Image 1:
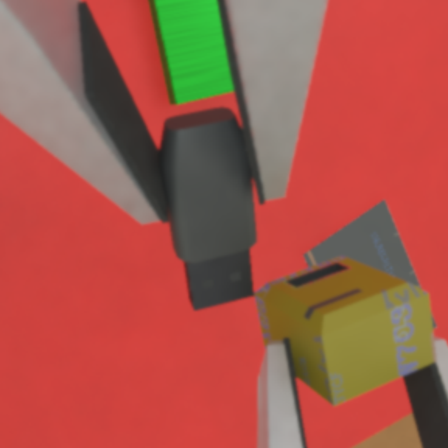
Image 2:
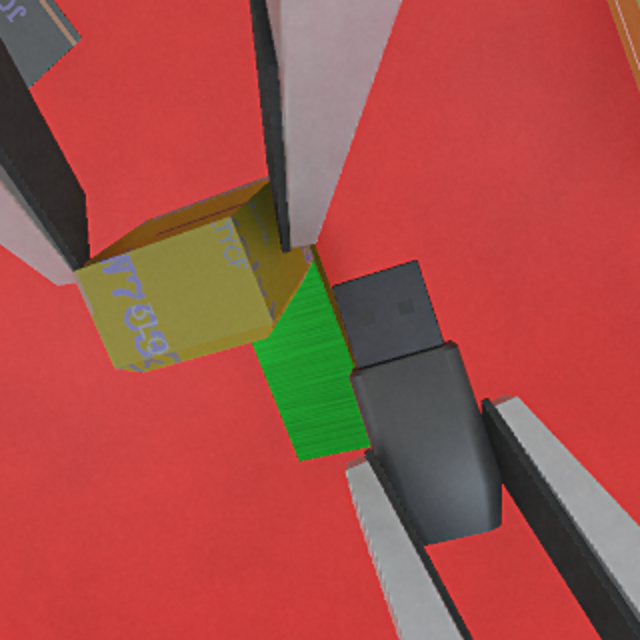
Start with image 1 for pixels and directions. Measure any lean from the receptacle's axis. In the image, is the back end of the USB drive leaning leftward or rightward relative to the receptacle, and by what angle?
Rightward, 5.4°
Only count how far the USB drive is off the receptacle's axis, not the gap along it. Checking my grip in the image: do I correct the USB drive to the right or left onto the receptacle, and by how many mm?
Right, 19.1 mm
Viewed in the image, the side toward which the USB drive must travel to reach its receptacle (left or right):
Right
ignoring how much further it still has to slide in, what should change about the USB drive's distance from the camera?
make it farther
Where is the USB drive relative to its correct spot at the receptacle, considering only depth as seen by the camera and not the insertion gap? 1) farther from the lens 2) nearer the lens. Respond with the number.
2
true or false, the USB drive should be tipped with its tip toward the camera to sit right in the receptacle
true
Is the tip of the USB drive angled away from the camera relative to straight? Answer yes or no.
yes
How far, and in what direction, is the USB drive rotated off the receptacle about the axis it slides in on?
9.8 degrees clockwise
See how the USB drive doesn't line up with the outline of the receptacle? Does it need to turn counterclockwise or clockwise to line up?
counterclockwise
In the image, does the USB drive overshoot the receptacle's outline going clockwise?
Yes.
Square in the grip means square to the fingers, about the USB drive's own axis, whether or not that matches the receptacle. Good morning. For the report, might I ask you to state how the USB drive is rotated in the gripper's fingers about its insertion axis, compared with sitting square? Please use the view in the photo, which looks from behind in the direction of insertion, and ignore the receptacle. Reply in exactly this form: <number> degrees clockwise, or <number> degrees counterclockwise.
14.4 degrees counterclockwise
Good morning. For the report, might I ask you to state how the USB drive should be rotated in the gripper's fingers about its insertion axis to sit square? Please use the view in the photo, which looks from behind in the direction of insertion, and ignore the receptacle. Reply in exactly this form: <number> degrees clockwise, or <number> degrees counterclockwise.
14.4 degrees clockwise
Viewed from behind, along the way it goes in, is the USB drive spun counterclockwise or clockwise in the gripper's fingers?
counterclockwise
